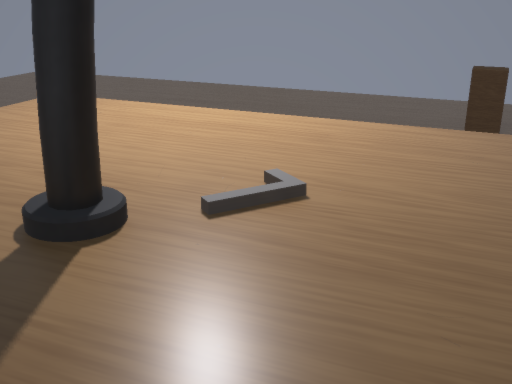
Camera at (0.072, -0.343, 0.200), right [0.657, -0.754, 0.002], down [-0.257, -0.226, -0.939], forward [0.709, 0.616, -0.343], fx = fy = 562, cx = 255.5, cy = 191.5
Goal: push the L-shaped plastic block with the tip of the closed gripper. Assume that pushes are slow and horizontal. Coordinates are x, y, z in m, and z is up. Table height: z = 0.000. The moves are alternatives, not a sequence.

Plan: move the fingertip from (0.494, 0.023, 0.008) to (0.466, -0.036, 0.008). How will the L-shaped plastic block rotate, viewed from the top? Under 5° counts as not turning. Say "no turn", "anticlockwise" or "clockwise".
clockwise

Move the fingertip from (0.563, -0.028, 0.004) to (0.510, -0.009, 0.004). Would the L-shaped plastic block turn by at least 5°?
No

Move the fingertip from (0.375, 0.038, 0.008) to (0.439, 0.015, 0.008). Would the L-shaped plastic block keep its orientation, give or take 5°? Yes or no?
Yes
